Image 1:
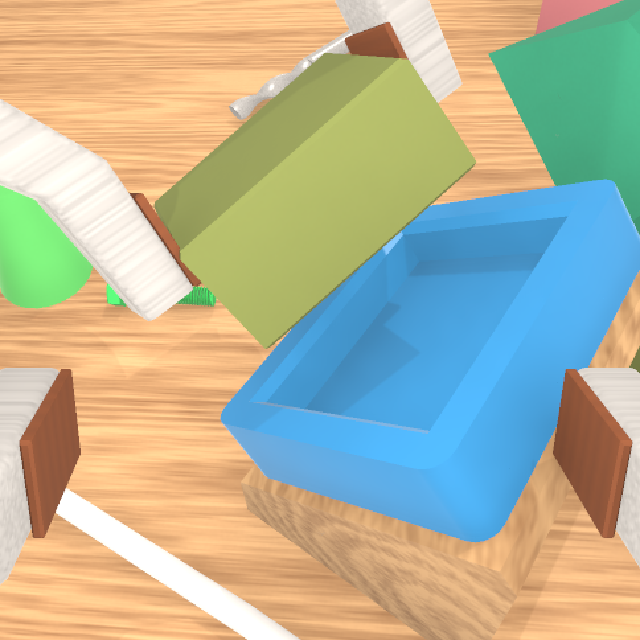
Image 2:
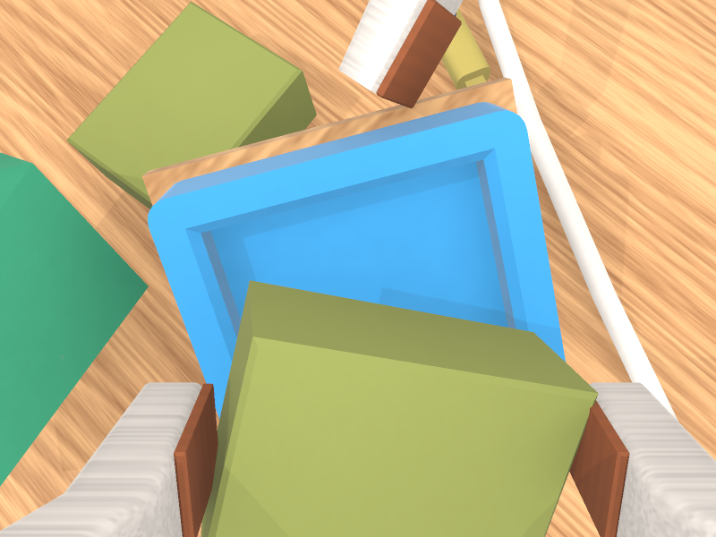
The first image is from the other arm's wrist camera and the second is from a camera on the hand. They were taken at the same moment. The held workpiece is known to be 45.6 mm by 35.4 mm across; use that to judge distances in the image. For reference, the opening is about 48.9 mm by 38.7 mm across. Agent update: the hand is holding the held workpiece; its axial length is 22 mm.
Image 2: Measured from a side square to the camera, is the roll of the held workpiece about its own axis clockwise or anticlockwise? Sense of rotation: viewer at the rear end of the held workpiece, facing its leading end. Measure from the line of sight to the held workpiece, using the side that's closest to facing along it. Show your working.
Across its leading end, its midline runs from (231, 388) to (494, 426)
Square to the camera, that would run from (238, 458) to (496, 359)
So it's rolled about 33° clockwise
Answer: Clockwise

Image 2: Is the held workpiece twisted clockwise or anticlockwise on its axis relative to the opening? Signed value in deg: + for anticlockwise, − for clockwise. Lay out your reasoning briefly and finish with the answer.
Across its leading end, its midline runs from (231, 388) to (494, 426)
Matched to the opening, that would run from (235, 450) to (498, 367)
So it's rolled about 29° clockwise
Answer: -29

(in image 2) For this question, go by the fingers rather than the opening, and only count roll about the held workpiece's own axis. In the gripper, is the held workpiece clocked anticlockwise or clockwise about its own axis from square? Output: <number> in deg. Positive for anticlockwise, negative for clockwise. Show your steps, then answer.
Across its leading end, its midline runs from (231, 388) to (494, 426)
Square in the fingers, that would run from (228, 420) to (500, 397)
So it's rolled about 14° clockwise
Answer: -14

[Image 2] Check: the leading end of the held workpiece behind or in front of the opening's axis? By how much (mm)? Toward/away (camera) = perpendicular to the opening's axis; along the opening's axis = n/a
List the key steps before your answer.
Image 2: leading end at (369, 408), opening at (369, 304)
Image 1: leading end at (336, 230), opening at (408, 303)
Let g be the gap along the axis, d the offset away from image 2's camera, and s the offset to the right in image 2
s ≈ -2.8 mm
In image 2 it looks 16.2 mm out along the axis: 0.38 g + 0.92 d + 0.03 s = 16.2
In image 1 it looks 18.3 mm out along the axis: 0.87 g + 0.41 d - 0.27 s = 18.3
Solving: g = 14.7 mm, d = 11.6 mm
Answer: 11.6 mm behind
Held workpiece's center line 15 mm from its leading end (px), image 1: (287, 170)
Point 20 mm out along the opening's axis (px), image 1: (351, 213)
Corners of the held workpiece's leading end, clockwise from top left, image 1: (227, 280), (387, 139), (472, 167), (270, 347)
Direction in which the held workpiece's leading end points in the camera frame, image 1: [0.60, 0.70, 0.39]
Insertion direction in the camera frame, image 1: [0.54, 0.77, 0.34]
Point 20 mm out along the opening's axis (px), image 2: (379, 355)
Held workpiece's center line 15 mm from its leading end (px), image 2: (388, 461)
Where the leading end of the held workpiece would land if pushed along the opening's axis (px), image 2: (363, 365)
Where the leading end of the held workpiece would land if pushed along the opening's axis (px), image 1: (375, 290)
